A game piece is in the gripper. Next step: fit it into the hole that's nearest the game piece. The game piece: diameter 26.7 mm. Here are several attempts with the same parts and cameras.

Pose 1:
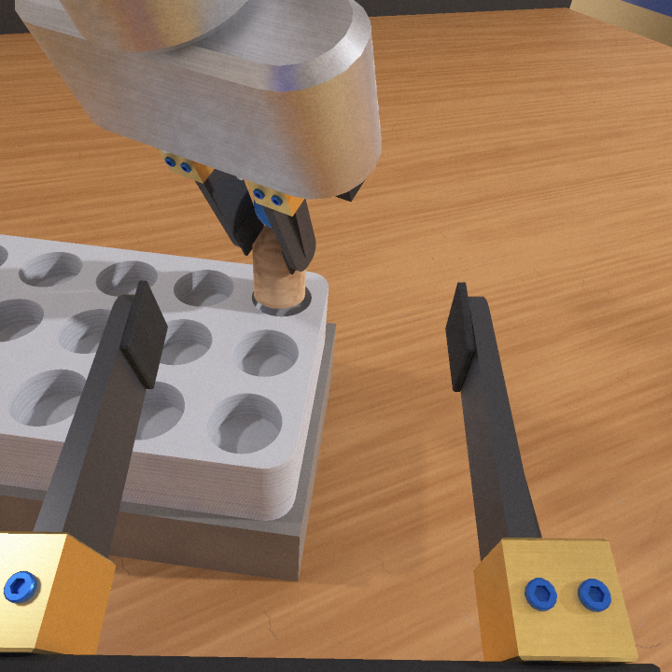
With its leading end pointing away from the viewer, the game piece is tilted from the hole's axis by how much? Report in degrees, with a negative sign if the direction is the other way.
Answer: -6
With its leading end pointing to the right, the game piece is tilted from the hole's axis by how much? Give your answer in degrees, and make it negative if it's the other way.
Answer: 0

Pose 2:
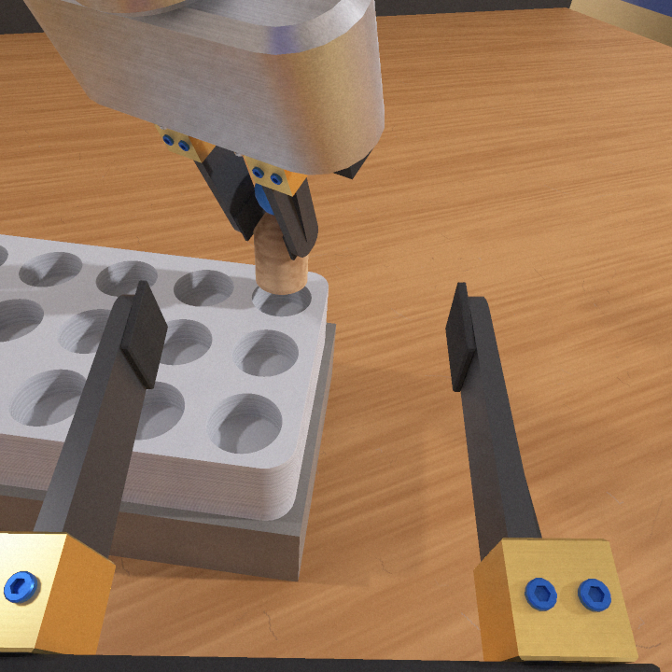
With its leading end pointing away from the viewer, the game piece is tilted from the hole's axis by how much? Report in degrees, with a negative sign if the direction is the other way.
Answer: 0
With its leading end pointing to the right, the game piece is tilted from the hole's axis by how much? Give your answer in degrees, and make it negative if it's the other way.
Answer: 0

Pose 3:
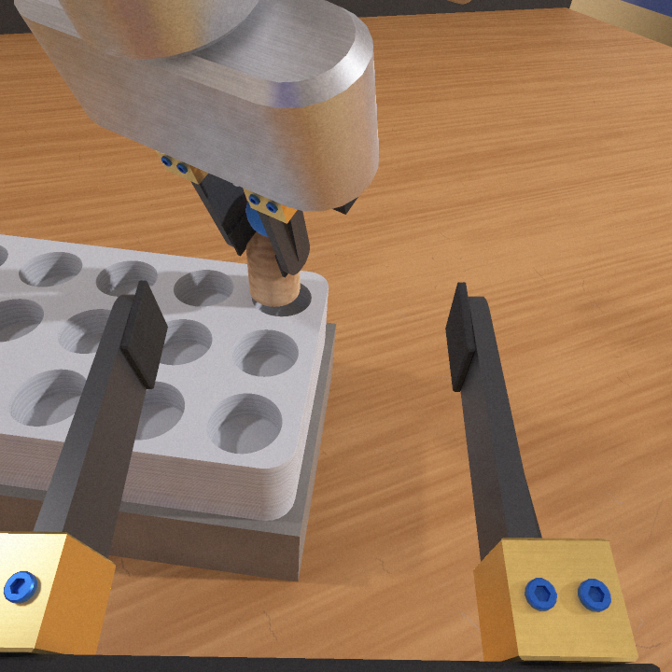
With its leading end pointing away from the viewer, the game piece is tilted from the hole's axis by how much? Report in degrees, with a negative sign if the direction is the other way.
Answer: 7
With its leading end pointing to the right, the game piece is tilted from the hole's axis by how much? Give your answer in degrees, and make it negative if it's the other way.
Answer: 0

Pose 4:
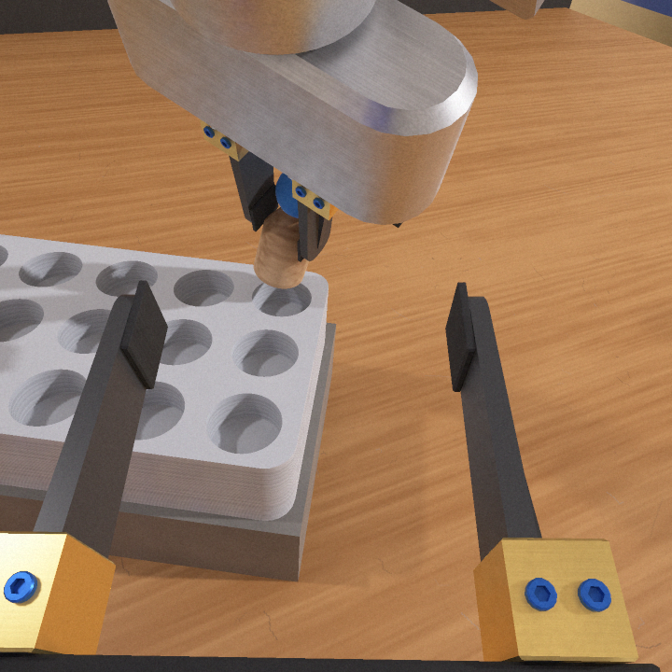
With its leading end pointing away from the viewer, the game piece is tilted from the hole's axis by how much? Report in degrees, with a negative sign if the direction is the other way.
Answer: 8
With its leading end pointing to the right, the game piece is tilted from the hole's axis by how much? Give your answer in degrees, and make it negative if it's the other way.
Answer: -12

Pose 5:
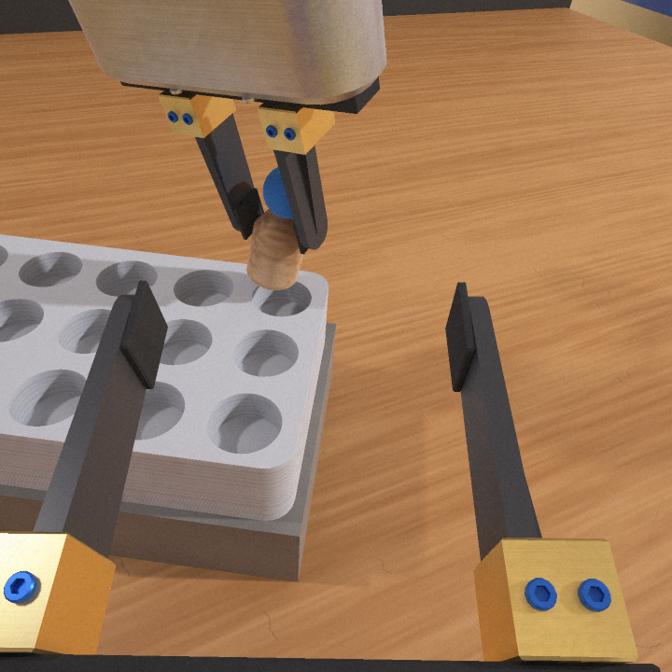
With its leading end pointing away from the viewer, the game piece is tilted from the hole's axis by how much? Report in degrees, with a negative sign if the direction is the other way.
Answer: 7
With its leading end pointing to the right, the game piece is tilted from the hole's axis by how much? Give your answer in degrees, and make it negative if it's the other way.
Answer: -10
